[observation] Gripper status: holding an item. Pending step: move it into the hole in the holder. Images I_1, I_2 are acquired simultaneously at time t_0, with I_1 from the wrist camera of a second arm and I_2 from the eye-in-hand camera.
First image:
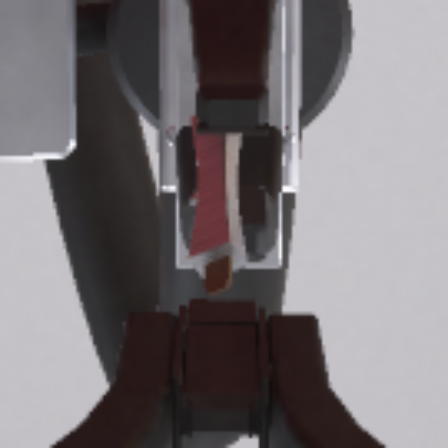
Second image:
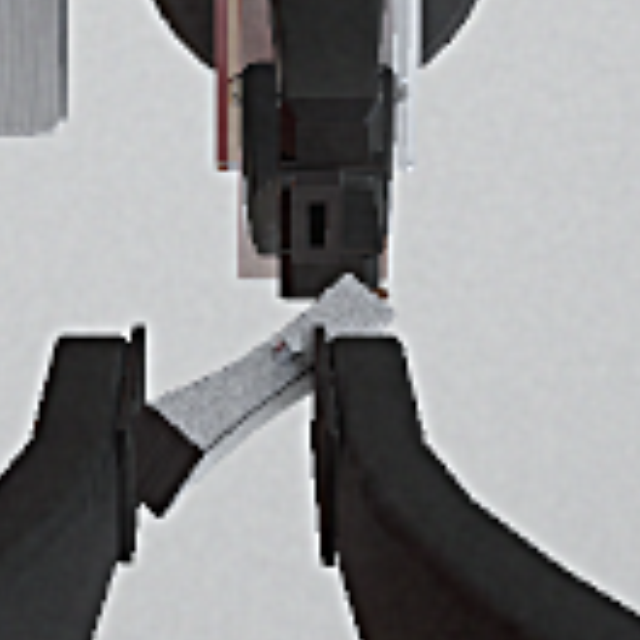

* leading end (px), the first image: [218, 291]
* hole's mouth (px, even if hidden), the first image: [222, 318]
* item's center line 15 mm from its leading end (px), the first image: [217, 207]
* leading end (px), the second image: [379, 302]
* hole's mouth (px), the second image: [316, 225]
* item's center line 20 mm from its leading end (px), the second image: [254, 391]
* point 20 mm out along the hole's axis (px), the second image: [318, 308]
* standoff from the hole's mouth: 20.2 mm
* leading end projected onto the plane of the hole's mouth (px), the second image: [369, 219]
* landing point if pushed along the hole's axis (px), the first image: [216, 358]

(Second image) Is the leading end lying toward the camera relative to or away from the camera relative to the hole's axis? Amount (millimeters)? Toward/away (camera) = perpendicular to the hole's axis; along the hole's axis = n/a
0.2 mm toward

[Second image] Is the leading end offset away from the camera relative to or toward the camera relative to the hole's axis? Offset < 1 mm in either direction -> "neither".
neither

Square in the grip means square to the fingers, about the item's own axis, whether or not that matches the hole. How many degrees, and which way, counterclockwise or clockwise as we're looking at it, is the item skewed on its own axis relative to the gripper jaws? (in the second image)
31 degrees clockwise

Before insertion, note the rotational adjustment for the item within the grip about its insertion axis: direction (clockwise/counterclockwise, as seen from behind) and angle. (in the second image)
Counterclockwise, 31°

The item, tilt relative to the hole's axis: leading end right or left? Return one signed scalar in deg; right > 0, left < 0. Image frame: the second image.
27

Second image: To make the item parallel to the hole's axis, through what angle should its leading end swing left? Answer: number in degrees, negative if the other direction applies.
27

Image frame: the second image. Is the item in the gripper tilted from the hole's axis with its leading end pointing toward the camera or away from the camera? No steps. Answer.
away

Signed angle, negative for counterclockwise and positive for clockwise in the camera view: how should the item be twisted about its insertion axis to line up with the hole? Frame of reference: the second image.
-31°

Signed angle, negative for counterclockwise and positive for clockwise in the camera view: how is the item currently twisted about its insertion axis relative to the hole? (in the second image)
31°
